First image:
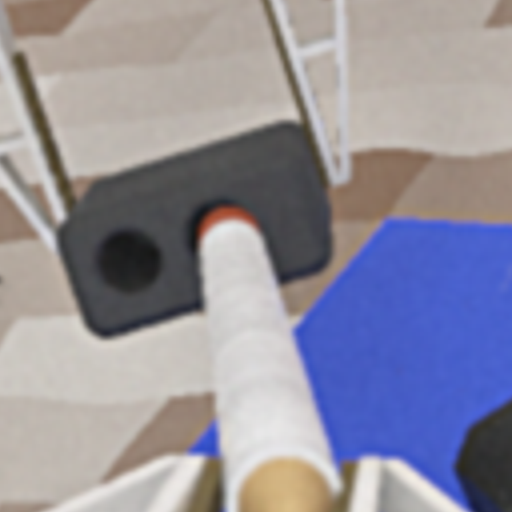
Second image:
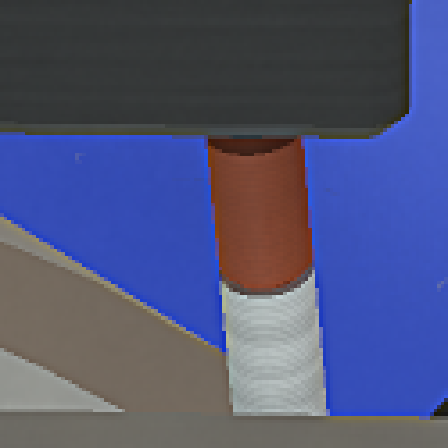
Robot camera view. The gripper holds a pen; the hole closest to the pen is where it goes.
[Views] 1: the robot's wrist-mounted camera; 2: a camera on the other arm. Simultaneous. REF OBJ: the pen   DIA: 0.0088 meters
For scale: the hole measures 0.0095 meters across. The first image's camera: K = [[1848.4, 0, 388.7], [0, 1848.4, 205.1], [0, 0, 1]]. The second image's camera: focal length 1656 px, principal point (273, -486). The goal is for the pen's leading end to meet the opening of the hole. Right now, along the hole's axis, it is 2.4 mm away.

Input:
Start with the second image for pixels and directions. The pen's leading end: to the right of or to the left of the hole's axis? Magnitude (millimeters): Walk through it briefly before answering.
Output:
Leading end at (252, 119), hole at (235, 96)
Gap along the axis ≈ 2.4 mm
Pushed straight in, it lands at (252, 95)
Its miss has a component of 17.5 px to the right
Scale that way ≈ 11.09 px/mm
Offset = 17.5 / 11.09 = 1.6 mm
Final answer: 1.6 mm right
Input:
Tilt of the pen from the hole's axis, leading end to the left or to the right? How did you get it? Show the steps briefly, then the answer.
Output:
Leading end at (252, 119)
20 mm back along its center line: (271, 320)
If it were straight, that would be at (253, 319)
The difference has a component of 18.0 px to the right
At about 10.83 px/mm, that's 18.0 / 10.83 = 1.7 mm
Its rear end leans asin(1.7 / 20) = 5° that way, so its leading end points to the left
Final answer: left
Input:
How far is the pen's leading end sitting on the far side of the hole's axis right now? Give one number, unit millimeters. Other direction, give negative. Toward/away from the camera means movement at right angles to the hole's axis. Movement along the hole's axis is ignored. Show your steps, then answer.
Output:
Leading end at (252, 119), hole at (235, 96)
Gap along the axis ≈ 2.4 mm
Pushed straight in, it lands at (252, 95)
Its miss has a component of 0.9 px further from the camera
Scale that way ≈ 5.55 px/mm
Offset = 0.9 / 5.55 = 0.2 mm
Final answer: 0.2
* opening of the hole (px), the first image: (219, 235)
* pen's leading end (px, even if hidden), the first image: (229, 236)
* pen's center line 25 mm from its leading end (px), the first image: (235, 264)
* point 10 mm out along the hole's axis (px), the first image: (215, 247)
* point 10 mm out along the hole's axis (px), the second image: (235, 198)
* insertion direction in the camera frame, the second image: [0.00, -0.99, -0.15]
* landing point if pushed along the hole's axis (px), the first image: (229, 233)
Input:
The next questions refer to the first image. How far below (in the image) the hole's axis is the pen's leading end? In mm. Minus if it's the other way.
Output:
-0.2
